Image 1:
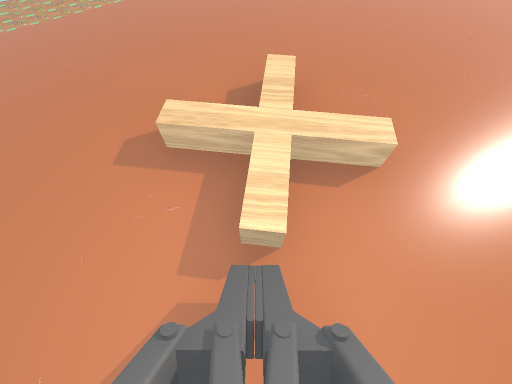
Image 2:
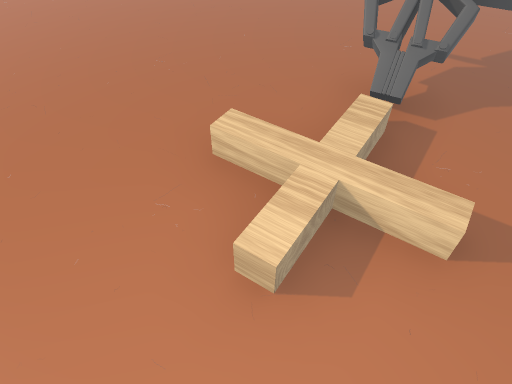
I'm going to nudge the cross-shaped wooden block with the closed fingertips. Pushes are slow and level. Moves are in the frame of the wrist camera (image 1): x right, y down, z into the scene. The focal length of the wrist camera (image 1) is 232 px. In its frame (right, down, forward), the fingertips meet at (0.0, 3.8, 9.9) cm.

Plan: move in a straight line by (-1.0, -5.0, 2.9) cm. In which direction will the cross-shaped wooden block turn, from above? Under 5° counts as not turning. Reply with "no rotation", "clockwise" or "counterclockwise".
clockwise
